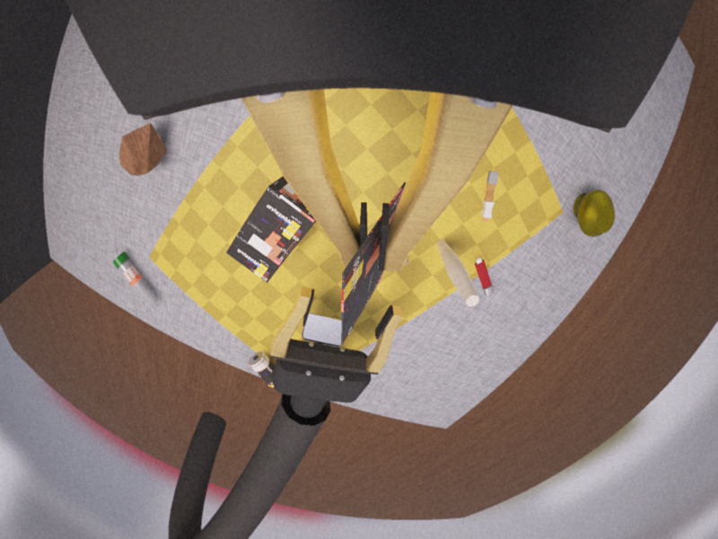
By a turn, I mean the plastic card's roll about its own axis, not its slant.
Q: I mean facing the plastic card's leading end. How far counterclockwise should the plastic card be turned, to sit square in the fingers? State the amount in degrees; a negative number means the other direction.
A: -25
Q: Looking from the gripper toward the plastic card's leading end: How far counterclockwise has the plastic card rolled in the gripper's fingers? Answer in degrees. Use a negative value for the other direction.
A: -25
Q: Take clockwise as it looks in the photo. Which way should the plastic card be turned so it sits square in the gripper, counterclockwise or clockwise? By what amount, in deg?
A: counterclockwise, 25°
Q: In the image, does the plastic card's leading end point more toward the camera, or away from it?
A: away
